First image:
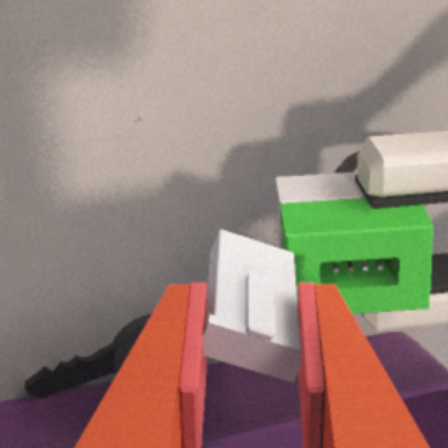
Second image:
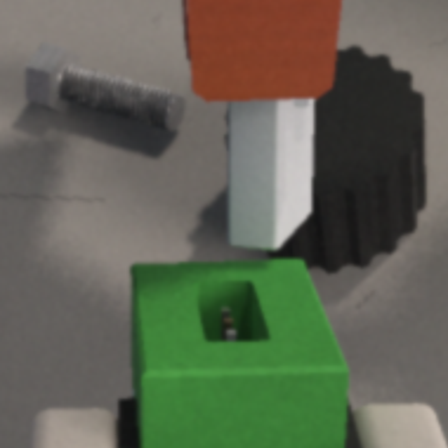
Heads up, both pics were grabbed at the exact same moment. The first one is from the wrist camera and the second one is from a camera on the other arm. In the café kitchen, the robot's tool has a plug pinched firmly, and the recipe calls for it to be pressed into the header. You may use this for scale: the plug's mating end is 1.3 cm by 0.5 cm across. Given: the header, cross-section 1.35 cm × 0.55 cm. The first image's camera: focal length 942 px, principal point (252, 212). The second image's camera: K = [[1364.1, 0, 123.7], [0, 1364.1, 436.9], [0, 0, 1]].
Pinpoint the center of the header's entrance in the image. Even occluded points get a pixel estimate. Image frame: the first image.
(359, 273)
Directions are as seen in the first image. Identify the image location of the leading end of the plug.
(251, 252)
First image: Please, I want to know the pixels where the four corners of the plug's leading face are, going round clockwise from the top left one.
(219, 228), (294, 252), (283, 276), (209, 253)
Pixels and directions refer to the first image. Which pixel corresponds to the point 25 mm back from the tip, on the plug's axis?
(251, 342)
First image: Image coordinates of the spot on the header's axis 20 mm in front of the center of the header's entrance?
(379, 341)
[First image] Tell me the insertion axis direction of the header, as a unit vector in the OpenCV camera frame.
[-0.05, -0.45, 0.89]
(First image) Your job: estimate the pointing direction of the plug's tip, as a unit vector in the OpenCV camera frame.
[0.00, -0.47, 0.88]
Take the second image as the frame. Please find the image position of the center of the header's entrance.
(230, 310)
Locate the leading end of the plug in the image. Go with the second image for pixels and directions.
(270, 230)
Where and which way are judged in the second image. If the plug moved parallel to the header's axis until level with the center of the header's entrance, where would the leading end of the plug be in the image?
(270, 237)
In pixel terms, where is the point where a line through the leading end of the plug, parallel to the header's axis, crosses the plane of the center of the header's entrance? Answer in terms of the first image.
(251, 250)
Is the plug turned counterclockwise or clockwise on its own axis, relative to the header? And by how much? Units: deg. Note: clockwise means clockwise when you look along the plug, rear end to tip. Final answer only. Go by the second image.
clockwise, 23°
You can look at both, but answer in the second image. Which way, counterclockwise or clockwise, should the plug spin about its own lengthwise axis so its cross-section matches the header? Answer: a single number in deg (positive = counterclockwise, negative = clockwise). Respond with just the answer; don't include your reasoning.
23
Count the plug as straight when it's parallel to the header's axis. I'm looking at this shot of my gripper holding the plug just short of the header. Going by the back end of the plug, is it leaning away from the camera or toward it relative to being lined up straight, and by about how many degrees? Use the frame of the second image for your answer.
Away from the camera, 3°
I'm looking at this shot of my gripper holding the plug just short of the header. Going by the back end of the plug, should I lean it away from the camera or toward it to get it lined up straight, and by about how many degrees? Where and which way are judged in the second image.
Toward the camera, 3°
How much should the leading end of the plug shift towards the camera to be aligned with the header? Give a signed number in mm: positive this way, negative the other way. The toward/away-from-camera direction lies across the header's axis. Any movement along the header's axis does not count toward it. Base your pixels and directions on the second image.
18.6
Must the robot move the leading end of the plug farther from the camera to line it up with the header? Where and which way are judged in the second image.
no
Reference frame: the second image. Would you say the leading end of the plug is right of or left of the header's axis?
right
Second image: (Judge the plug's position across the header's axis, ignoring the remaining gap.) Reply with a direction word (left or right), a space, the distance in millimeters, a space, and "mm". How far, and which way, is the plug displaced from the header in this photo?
right 3.5 mm
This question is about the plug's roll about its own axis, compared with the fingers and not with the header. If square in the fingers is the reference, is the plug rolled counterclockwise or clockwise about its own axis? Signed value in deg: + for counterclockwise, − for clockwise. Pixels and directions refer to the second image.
-21
